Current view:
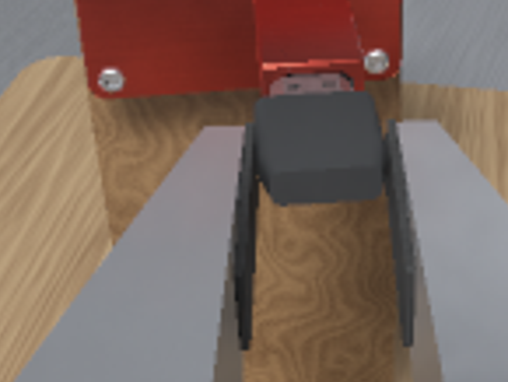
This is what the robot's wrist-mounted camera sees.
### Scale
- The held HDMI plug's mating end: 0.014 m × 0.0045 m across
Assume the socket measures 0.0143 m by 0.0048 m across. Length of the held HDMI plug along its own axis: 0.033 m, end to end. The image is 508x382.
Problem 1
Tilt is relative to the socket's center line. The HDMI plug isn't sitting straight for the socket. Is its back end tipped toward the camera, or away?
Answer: Toward

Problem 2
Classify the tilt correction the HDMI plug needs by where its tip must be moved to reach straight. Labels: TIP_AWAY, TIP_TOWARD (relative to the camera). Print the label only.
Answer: TIP_TOWARD

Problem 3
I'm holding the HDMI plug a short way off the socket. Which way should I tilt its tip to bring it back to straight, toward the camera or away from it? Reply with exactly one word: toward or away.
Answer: toward
